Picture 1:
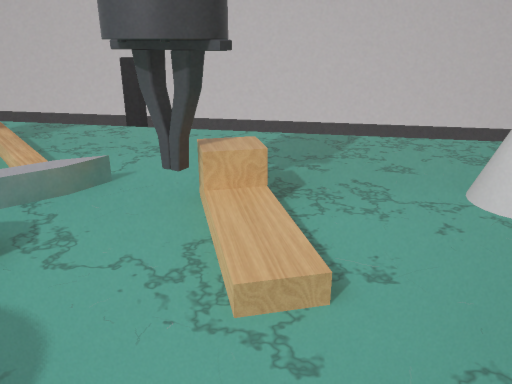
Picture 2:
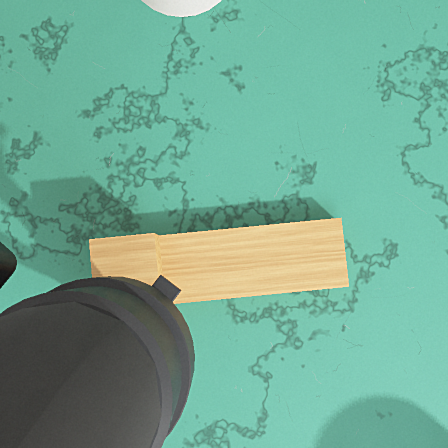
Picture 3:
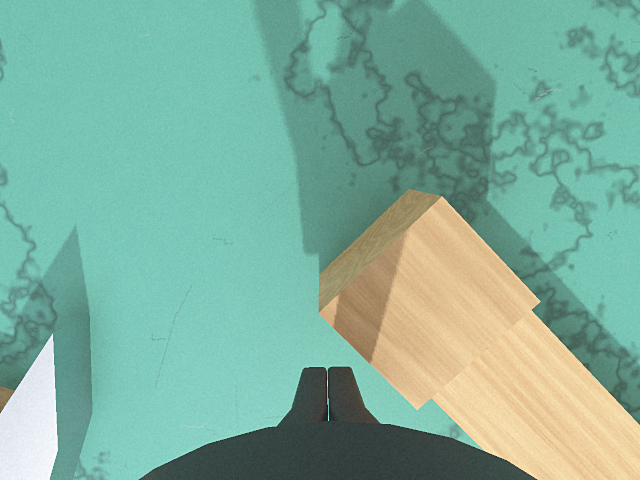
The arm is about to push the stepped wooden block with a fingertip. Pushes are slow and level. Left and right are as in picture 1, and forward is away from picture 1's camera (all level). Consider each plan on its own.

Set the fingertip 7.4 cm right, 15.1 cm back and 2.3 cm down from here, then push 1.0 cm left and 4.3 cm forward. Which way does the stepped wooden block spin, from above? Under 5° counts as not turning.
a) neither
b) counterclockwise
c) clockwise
a

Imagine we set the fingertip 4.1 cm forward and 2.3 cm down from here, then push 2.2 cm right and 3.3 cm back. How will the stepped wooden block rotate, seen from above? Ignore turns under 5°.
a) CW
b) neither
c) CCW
b

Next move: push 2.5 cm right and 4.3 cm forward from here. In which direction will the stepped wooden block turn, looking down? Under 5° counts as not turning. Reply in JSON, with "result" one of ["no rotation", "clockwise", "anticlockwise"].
{"result": "clockwise"}

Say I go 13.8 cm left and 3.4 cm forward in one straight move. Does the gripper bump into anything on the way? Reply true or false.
false

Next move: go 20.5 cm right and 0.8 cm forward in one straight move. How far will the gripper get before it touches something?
About 0.9 cm

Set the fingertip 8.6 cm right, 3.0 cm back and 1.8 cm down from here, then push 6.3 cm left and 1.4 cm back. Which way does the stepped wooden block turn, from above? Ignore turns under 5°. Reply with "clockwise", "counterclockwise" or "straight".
clockwise

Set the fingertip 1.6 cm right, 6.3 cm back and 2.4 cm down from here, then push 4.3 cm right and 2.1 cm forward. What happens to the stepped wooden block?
It slides, and turns counterclockwise by about 30° (seen from above).

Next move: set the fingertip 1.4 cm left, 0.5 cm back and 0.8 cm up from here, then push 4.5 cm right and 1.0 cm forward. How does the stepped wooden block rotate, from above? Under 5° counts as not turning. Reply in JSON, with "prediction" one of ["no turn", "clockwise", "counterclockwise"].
{"prediction": "clockwise"}

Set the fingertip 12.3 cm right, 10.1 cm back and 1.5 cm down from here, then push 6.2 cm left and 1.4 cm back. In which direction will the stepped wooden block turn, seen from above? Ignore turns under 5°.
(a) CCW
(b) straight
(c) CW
c

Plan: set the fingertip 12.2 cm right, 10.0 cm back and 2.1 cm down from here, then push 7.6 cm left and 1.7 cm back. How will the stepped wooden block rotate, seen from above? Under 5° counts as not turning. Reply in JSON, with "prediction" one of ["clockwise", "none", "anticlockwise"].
{"prediction": "clockwise"}
